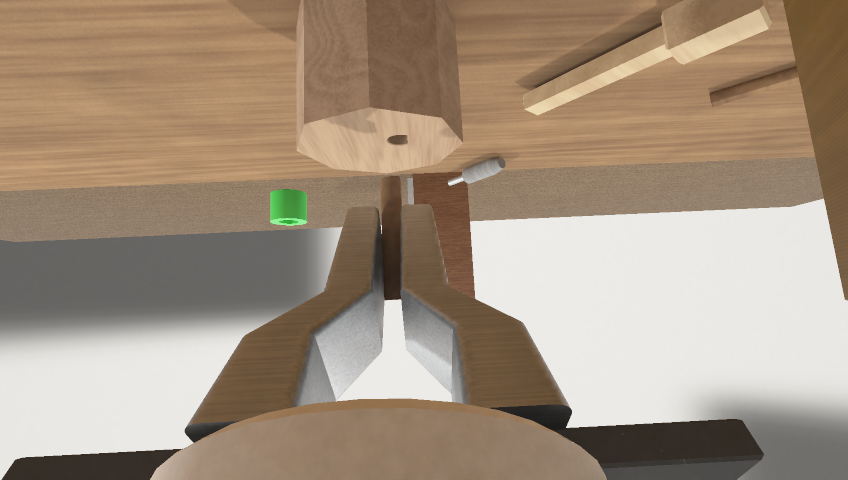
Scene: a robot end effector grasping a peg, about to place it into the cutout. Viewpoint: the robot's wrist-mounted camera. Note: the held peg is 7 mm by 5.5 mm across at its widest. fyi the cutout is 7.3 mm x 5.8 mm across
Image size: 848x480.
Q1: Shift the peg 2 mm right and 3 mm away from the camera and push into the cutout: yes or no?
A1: Yes. It's already straight, so go ahead.
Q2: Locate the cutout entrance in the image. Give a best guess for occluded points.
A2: [400, 140]
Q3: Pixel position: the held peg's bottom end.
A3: [393, 180]
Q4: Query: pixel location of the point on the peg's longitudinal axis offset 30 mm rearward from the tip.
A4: [397, 290]
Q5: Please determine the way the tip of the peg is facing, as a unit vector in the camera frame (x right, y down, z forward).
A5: [-0.05, -0.99, 0.15]
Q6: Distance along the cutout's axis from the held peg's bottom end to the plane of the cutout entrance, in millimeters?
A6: 12 mm
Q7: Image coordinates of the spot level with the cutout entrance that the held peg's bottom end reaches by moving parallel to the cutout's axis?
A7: [391, 136]
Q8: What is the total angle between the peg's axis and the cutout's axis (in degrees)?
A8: 0 degrees
